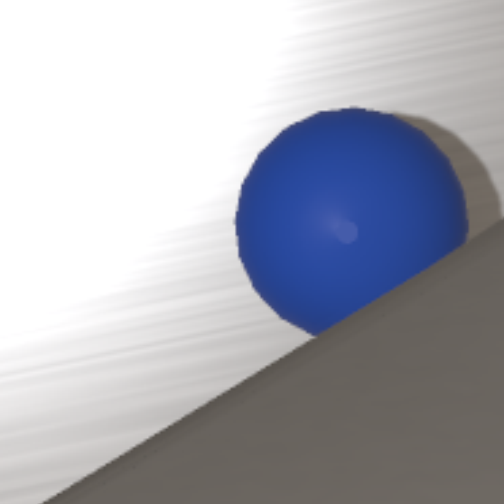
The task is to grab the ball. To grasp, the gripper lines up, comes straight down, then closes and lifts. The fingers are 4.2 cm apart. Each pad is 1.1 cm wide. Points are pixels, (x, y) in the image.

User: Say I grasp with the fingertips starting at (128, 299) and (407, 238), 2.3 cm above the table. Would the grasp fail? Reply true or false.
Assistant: true
